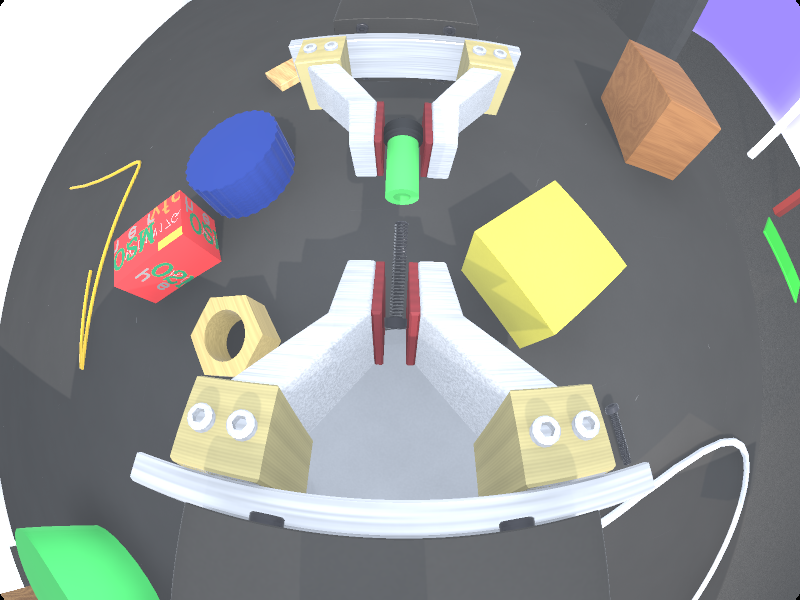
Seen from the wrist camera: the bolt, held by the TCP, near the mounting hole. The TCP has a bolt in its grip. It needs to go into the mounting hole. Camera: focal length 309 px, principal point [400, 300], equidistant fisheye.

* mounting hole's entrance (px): [402, 197]
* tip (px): [401, 223]
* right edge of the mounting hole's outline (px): [410, 197]
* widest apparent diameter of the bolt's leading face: 14 px
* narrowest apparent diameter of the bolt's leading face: 5 px
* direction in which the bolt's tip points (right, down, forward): [0.06, -0.99, 0.13]
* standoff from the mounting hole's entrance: 8.7 mm
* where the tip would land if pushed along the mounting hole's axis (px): [402, 196]
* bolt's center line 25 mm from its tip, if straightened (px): [399, 311]
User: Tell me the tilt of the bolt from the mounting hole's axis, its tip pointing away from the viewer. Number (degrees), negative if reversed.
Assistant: -1
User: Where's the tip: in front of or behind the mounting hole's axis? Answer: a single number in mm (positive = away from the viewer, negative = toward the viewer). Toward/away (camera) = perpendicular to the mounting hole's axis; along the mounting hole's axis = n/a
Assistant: -0.5
